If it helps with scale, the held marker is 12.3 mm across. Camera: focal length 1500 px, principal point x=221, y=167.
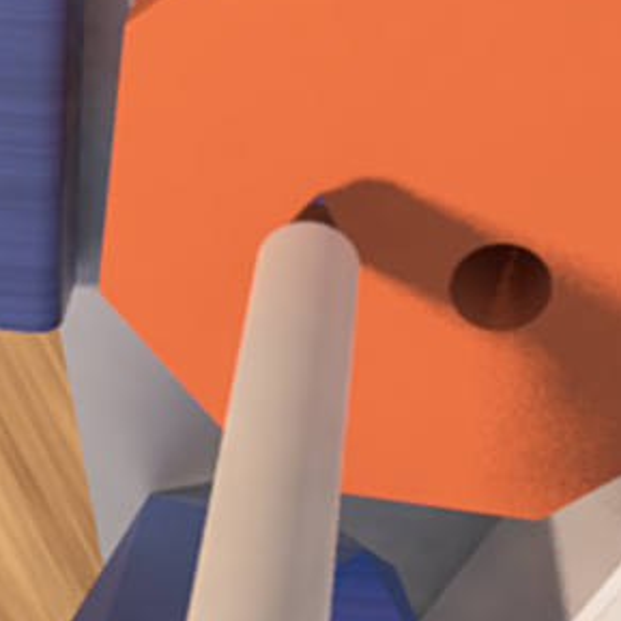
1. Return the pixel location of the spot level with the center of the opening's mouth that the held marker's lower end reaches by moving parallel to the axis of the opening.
x=317, y=195

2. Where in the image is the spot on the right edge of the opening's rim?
x=552, y=283

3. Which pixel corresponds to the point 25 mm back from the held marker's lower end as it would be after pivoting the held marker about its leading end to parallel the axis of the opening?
x=314, y=297

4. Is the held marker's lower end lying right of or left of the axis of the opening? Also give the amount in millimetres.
22.5 mm left

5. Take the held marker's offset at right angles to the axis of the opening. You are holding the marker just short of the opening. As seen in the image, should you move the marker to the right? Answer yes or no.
Yes

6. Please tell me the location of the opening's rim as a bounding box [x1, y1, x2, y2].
[449, 243, 552, 331]

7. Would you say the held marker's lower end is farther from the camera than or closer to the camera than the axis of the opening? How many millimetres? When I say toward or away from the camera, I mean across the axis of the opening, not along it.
16.0 mm closer

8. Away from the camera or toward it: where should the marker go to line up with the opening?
Away from it

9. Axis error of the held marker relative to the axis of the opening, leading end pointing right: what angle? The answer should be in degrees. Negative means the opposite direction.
4

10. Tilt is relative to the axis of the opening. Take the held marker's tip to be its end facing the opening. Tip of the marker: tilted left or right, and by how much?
Right by 4°

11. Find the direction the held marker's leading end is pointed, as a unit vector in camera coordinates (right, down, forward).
[0.13, -0.50, 0.85]

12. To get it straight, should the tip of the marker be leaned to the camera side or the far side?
Lean it 5° to the far side.

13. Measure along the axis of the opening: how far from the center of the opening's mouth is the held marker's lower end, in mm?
1.2 mm

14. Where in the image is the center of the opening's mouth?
x=500, y=287

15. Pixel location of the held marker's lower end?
x=317, y=199

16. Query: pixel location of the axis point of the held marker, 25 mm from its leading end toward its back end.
x=301, y=313
